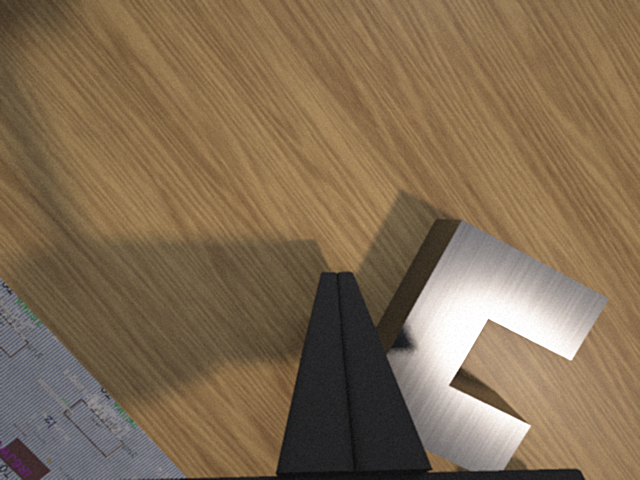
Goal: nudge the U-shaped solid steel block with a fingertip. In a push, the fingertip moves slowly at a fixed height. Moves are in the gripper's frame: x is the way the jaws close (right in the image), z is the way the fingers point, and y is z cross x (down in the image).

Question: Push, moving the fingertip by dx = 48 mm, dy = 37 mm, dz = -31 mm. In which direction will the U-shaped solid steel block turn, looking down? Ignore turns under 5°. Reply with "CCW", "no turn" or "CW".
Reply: CCW

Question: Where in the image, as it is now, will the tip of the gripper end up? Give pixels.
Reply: (438, 384)

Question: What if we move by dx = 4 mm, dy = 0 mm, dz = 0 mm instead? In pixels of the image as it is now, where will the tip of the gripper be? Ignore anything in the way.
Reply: (345, 281)
